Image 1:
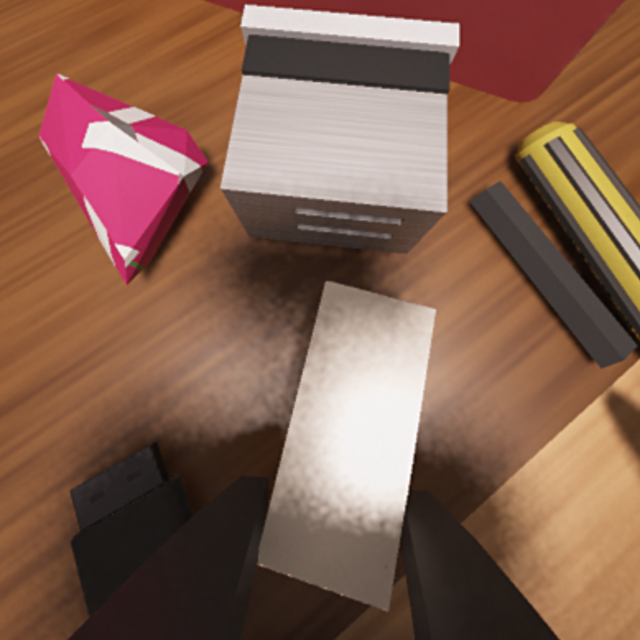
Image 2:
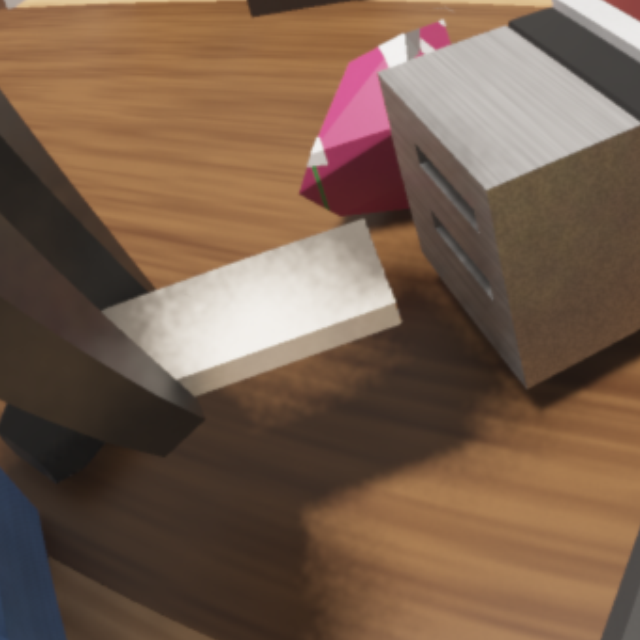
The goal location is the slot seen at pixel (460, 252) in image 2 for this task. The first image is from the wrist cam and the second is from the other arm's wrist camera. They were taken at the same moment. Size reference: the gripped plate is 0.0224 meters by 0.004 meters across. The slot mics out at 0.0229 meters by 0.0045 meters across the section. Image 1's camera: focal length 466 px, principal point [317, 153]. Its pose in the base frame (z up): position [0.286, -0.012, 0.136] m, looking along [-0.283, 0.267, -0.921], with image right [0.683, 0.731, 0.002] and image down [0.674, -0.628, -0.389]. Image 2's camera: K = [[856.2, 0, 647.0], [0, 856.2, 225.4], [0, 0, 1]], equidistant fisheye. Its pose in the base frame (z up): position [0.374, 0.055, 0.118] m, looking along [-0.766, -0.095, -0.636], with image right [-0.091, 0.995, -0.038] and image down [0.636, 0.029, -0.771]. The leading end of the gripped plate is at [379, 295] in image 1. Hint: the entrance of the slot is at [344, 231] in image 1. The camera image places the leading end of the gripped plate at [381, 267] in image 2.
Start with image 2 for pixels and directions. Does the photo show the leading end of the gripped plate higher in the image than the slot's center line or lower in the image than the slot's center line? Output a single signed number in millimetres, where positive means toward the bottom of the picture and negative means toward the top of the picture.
-3

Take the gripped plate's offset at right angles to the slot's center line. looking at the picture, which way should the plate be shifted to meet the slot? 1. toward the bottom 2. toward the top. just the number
1

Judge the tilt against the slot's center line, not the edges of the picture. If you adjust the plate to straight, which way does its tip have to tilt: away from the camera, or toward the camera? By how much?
Away from the camera, 7 degrees

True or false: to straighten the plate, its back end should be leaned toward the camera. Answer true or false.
true

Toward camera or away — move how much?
13 mm away from the camera.

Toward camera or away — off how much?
13 mm toward the camera.

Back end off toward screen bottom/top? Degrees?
Toward screen top, 6°

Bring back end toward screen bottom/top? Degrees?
Toward screen bottom, 6°

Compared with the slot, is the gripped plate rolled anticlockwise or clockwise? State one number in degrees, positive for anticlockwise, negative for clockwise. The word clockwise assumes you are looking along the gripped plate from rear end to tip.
3
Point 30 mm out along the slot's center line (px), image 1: [332, 369]
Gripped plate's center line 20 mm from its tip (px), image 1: [357, 402]
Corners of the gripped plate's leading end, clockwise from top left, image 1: [326, 280], [435, 309], [432, 310], [326, 282]
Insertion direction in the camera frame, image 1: [0.11, -0.92, 0.39]
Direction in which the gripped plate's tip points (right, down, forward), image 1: [0.26, -0.89, 0.38]
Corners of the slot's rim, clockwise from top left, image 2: [430, 209], [488, 280], [493, 300], [435, 228]
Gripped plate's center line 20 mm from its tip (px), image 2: [257, 311]
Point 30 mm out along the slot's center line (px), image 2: [298, 328]
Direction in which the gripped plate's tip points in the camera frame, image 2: [0.89, -0.31, 0.33]
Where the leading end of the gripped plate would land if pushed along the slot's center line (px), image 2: [469, 227]
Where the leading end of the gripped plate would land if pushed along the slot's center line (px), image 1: [383, 224]
